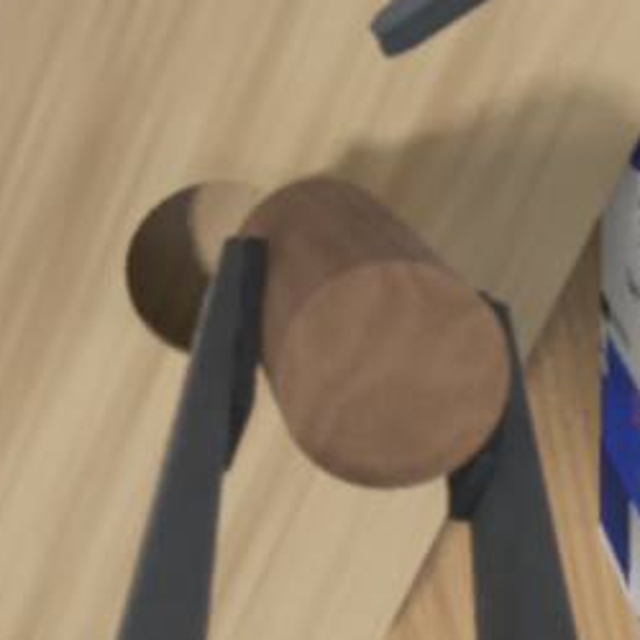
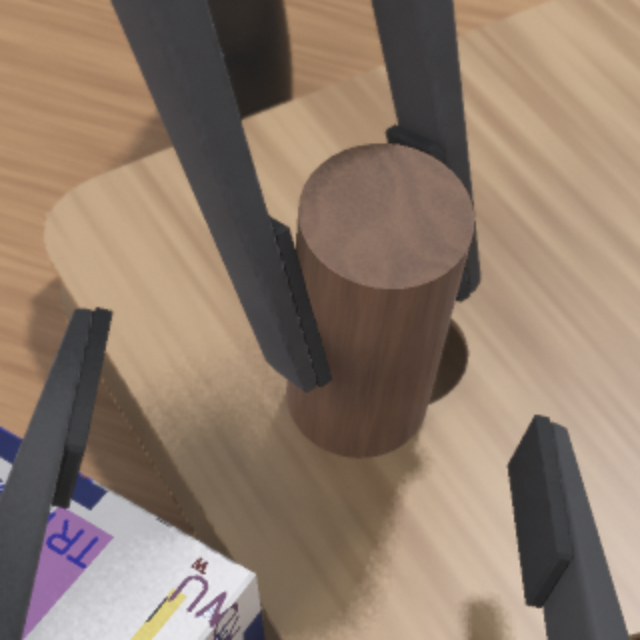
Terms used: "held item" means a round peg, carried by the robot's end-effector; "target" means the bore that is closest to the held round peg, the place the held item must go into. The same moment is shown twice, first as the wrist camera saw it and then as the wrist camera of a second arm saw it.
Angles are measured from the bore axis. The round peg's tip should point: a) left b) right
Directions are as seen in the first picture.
b

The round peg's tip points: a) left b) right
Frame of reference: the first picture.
a

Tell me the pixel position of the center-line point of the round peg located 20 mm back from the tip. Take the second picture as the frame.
(368, 326)

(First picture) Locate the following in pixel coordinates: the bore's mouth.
(223, 273)

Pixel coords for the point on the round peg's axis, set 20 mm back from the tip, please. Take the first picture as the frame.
(347, 308)

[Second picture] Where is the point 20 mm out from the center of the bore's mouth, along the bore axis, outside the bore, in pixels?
(396, 266)

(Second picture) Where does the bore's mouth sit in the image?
(394, 352)

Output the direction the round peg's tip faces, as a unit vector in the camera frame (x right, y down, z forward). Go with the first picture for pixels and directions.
[-0.21, -0.22, 0.95]

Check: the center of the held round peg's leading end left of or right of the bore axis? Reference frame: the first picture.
right

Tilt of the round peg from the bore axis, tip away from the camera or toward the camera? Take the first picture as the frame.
away

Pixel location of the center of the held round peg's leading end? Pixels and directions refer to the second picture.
(357, 393)

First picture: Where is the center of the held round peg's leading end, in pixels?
(320, 268)

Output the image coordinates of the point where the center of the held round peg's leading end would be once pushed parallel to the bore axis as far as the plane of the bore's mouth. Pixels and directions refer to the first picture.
(319, 262)

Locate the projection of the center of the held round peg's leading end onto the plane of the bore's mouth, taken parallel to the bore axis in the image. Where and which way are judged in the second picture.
(357, 402)

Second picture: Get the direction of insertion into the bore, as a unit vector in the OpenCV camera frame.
[0.00, 0.61, 0.79]

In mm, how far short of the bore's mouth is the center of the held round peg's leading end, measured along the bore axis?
2 mm

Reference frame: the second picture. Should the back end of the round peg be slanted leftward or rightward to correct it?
It should be slanted leftward.
